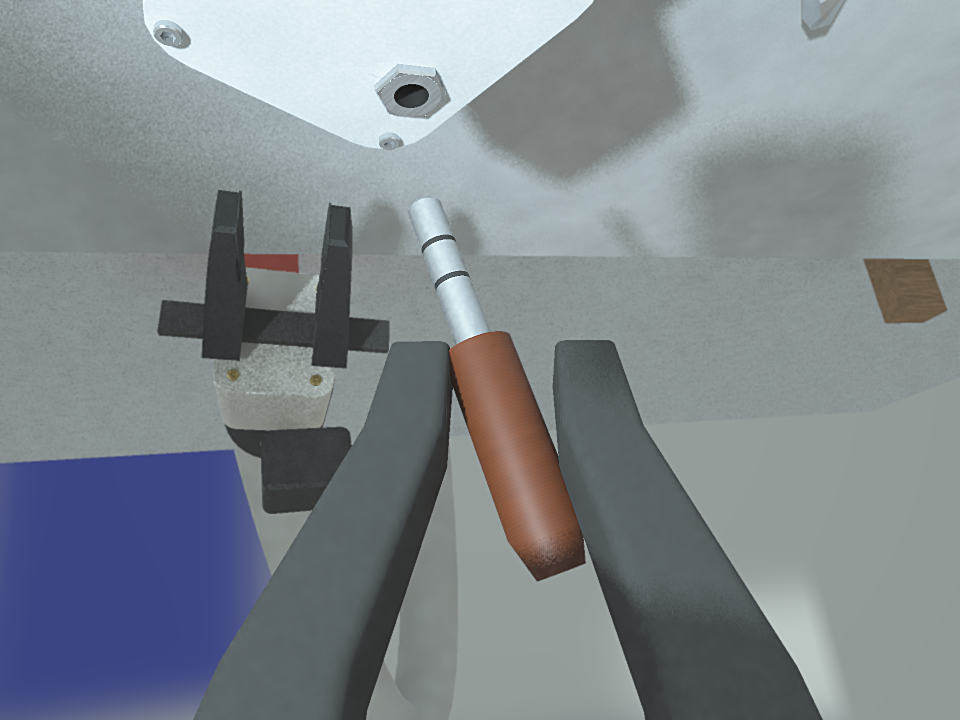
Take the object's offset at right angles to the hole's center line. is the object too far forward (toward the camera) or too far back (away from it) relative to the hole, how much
too far back, 1 mm
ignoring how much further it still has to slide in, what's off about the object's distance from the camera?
it's too far
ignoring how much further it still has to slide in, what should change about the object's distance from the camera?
make it closer
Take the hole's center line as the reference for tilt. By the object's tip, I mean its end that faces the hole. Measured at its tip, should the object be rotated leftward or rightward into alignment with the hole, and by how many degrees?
Rightward, 12.7°
